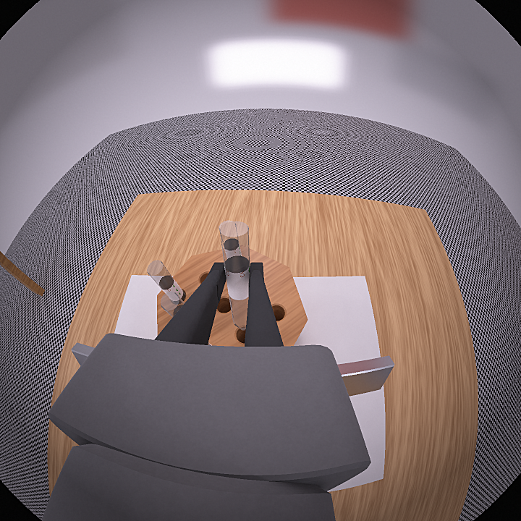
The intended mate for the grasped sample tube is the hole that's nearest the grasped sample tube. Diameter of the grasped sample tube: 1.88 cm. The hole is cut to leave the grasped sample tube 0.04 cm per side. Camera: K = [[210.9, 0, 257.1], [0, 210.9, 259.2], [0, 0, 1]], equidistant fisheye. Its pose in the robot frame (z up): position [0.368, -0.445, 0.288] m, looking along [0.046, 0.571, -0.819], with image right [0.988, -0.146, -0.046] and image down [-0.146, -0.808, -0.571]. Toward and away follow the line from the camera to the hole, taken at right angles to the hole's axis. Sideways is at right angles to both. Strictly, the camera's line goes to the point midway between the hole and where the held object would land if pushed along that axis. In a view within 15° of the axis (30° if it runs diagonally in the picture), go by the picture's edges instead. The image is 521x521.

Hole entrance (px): [244, 334]
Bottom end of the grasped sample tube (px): [243, 328]
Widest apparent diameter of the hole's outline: 18 px
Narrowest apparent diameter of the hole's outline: 17 px
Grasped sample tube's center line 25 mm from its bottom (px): [241, 315]
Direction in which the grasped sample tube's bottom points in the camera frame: [0.00, 0.76, 0.65]

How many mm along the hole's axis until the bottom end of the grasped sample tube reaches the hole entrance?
Hard to tell at this size: probably 0 to 22 mm. A closer look would settle it.
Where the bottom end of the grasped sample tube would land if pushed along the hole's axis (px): [244, 331]

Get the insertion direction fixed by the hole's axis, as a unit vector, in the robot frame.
[0.00, 0.00, -1.00]

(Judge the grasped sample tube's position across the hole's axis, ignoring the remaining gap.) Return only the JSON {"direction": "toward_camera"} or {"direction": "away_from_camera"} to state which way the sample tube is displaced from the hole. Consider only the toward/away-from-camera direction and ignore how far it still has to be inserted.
{"direction": "away_from_camera"}

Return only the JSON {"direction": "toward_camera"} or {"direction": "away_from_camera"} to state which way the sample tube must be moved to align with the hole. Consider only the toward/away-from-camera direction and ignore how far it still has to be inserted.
{"direction": "toward_camera"}

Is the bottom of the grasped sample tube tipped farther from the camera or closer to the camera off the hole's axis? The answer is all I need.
Closer

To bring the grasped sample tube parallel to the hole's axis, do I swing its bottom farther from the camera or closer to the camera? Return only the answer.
Farther

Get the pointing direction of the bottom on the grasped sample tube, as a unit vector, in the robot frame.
[-0.08, -0.24, -0.97]

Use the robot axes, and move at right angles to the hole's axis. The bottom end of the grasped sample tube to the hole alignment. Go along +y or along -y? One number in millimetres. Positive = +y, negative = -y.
-3.3
